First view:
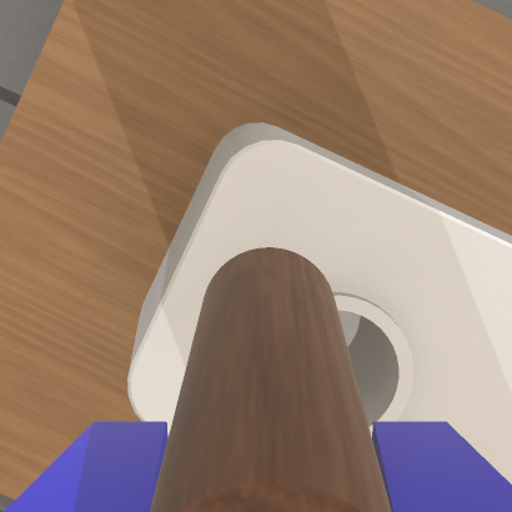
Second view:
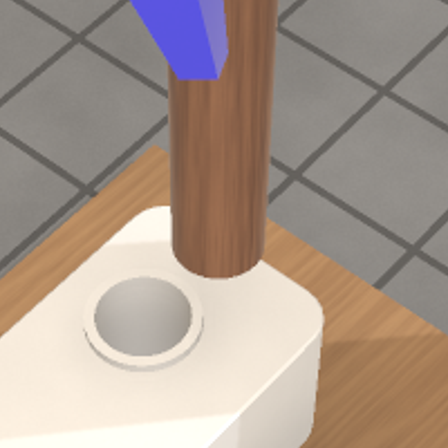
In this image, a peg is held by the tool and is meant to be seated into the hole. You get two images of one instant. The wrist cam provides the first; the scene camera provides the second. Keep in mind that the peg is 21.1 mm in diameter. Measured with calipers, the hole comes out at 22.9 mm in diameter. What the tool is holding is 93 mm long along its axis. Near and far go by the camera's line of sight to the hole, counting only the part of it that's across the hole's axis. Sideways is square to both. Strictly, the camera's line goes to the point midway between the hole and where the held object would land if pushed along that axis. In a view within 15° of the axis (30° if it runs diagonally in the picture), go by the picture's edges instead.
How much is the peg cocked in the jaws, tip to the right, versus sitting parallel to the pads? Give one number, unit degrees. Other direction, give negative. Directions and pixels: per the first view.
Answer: 0
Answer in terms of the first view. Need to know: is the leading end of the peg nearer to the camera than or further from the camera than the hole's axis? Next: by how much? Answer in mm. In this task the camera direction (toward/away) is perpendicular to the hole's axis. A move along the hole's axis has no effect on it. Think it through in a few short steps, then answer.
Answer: The first view: tip at [269, 313], hole at [333, 374]
The second view: tip at [218, 243], hole at [143, 316]
Let g be the gap along the axis, d the offset away from the first view's camera, and s the offset to the right in the first view
s ≈ -6.4 mm
In the first view it looks -12.6 mm out along the axis: 0.31 g + 0.95 d + 0.05 s = -12.6
In the second view it looks 14.7 mm out along the axis: 0.6 g - 0.8 s = 14.7
Solving: g = 16.0 mm, d = -18.1 mm
Answer: Nearer, 18.1 mm
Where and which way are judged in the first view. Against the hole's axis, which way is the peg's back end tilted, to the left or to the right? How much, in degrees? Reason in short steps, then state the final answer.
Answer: Tip at [269, 313]
50 mm back along its center line: [269, 420]
If it were straight, that would be at [300, 418]
The difference has a component of 29.5 px to the left
At about 8.91 px/mm, that's 29.5 / 8.91 = 3.3 mm
Its back end leans asin(3.3 / 50) = 4° that way, so its tip points to the right
Answer: Left, 4 degrees
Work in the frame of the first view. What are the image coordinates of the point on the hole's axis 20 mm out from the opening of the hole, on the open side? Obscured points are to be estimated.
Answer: [350, 412]
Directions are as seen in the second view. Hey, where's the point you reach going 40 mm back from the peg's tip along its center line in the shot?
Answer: [220, 103]
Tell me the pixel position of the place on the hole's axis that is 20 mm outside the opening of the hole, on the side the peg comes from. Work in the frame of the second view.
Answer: [138, 261]
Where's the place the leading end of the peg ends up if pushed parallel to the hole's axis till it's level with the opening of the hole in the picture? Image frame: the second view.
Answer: [218, 287]
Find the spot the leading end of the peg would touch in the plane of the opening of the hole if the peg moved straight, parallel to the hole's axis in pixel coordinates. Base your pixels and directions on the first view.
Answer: [262, 291]
